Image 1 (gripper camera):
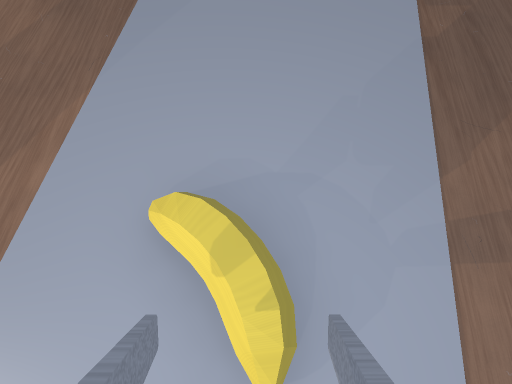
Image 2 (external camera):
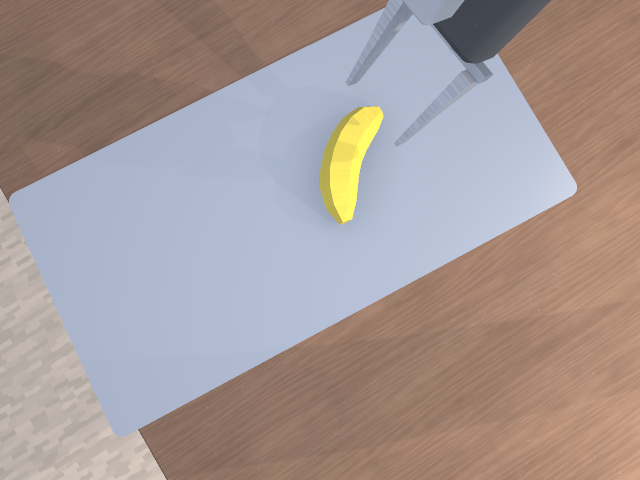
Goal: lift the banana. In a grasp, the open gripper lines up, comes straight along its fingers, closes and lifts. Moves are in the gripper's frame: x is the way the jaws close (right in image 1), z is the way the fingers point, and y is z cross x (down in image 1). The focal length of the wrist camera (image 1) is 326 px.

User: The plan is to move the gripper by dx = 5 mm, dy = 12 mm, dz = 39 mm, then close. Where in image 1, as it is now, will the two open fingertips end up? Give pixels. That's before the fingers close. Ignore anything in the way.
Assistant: (193, 308) and (319, 308)

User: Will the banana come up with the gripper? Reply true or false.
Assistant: true
